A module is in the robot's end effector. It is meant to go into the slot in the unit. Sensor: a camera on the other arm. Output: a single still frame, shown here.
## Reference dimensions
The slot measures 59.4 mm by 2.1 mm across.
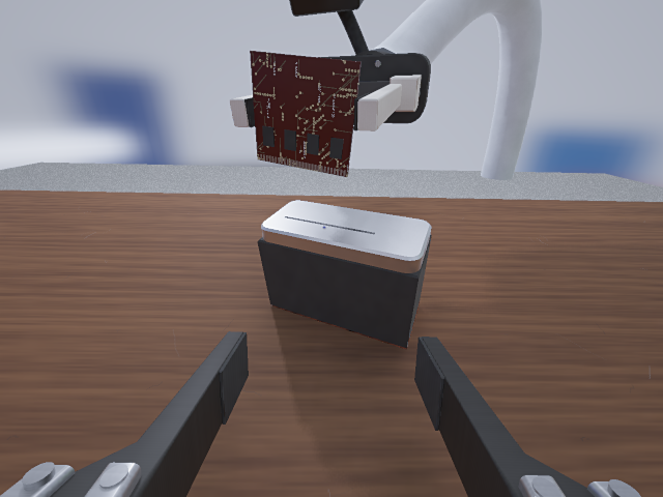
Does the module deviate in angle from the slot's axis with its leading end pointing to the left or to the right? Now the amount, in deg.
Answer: Left, 6°
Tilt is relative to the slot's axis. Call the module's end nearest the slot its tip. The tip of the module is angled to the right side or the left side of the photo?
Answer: It is angled to the left side.
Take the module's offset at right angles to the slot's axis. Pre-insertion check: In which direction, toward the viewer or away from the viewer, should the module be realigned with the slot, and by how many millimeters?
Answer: Toward the viewer, 22.2 mm
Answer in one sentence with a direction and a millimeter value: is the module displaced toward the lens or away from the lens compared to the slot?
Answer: It is displaced 22.2 mm away from the lens.
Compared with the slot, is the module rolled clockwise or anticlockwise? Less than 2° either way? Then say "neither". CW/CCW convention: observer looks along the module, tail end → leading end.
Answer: Anticlockwise
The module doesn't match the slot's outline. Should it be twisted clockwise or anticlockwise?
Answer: clockwise
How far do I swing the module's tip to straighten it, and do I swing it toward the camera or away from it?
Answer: 2°, toward the camera
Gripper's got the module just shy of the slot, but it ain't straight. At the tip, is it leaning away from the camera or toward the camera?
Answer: Away
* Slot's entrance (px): [326, 224]
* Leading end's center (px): [301, 167]
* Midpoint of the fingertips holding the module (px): [298, 114]
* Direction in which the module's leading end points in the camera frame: [-0.08, 0.82, 0.57]
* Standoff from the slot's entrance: 28.1 mm
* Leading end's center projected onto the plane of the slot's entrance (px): [305, 210]
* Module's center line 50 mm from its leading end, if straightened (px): [292, 71]
